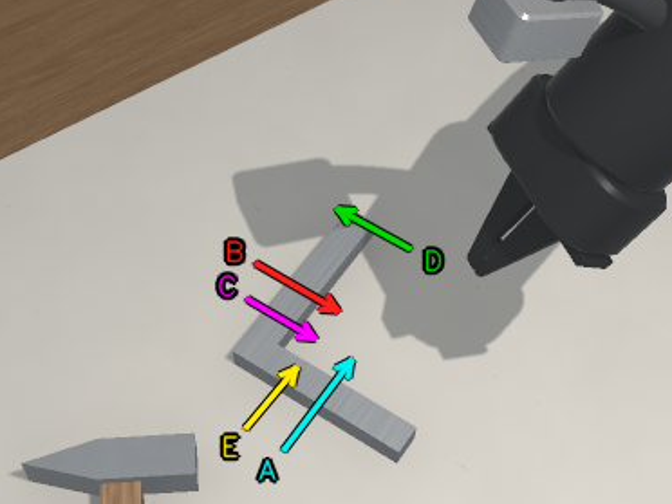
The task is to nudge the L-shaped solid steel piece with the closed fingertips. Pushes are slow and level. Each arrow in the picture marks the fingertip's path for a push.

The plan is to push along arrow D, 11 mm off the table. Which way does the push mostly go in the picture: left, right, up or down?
left

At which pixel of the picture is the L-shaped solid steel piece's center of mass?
(318, 337)

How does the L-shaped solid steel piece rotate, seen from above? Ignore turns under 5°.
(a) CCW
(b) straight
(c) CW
a
